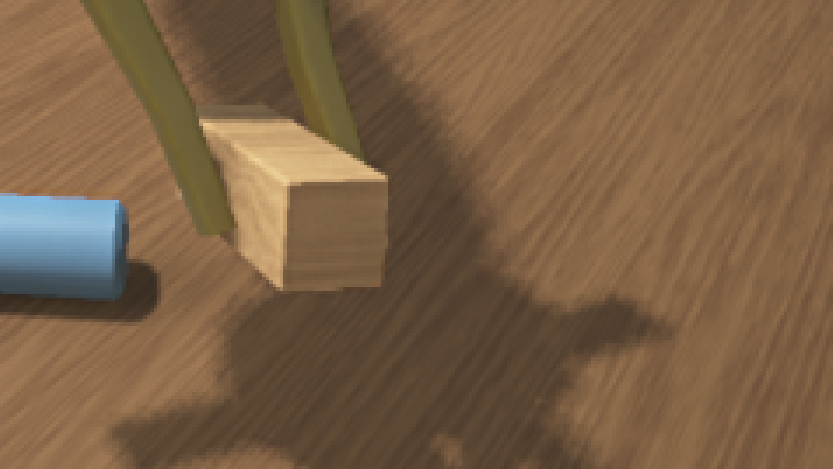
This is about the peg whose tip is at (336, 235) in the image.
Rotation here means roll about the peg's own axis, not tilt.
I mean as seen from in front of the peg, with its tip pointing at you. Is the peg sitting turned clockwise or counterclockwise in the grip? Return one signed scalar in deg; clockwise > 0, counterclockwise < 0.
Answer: 17.1
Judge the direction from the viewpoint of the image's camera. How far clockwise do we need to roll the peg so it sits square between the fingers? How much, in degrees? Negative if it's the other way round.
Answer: -17.1
